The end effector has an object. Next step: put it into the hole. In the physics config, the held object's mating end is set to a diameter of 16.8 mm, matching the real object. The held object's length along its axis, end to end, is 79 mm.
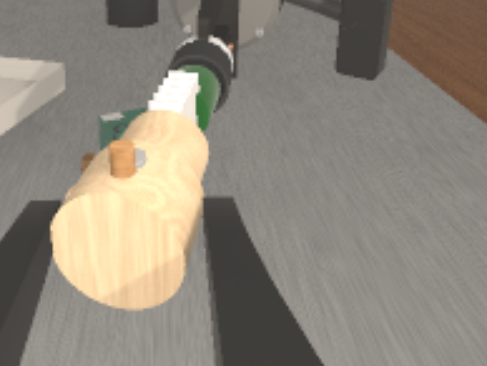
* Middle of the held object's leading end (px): (195, 86)
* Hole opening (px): (196, 86)
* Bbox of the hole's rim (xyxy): [169, 60, 223, 111]
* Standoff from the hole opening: 8 mm
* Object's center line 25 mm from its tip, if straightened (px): (185, 119)
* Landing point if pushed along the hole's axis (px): (198, 78)
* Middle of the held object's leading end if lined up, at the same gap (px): (193, 95)
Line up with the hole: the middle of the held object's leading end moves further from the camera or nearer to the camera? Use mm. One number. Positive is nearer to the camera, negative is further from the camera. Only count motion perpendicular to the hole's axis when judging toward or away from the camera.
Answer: -3
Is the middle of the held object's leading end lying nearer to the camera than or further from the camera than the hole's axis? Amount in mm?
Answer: Nearer, 3 mm
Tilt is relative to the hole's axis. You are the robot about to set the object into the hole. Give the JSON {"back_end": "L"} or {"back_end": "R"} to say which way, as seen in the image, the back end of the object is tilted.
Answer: {"back_end": "L"}
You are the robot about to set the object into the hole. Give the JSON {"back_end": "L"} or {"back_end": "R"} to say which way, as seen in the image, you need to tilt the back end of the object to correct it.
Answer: {"back_end": "R"}
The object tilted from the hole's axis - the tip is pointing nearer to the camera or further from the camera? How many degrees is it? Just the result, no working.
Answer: Nearer, 5.5°
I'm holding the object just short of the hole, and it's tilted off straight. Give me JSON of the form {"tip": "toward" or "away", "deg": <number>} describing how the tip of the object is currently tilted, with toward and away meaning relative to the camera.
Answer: {"tip": "toward", "deg": 5.5}
